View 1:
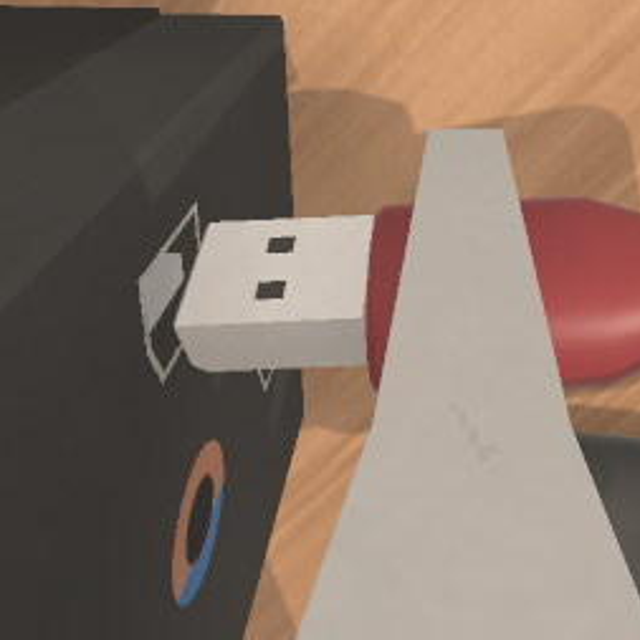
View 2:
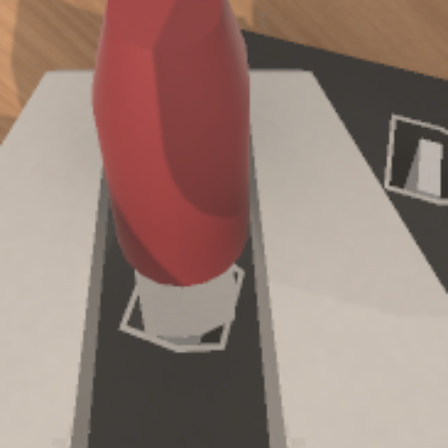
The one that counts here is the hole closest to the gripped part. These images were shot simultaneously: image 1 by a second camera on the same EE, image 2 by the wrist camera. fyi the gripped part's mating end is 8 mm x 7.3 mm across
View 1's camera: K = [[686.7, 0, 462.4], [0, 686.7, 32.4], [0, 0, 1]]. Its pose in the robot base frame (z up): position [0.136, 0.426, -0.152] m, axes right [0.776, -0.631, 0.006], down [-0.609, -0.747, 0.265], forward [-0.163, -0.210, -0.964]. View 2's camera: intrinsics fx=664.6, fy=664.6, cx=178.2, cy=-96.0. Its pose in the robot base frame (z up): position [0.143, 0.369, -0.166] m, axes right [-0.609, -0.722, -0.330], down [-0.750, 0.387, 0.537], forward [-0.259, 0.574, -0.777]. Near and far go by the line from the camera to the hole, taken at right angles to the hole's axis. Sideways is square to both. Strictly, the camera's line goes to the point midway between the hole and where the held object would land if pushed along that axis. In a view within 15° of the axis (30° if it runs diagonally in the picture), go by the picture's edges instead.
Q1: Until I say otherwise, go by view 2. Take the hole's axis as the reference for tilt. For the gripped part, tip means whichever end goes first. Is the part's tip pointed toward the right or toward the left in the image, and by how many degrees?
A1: Toward the right, 3.3°

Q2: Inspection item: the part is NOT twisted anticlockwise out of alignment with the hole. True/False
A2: False

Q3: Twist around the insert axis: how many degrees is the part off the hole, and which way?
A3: 19.2°, counterclockwise

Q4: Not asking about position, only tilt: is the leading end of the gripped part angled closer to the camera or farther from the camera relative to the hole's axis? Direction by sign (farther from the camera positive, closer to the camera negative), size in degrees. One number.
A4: -1.4
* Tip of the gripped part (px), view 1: x=203, y=303
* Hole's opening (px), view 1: x=176, y=294
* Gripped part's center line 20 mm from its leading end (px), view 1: x=493, y=290
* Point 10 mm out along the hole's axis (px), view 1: x=320, y=295
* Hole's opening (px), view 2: x=186, y=291
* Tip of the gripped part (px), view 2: x=190, y=286
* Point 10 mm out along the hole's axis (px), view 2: x=187, y=230
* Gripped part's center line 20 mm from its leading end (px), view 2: x=177, y=136
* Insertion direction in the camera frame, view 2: [0.00, 0.82, 0.57]
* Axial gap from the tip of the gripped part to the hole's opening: 2.0 mm
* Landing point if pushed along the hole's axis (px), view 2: x=190, y=297
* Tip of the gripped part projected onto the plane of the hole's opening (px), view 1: x=174, y=303
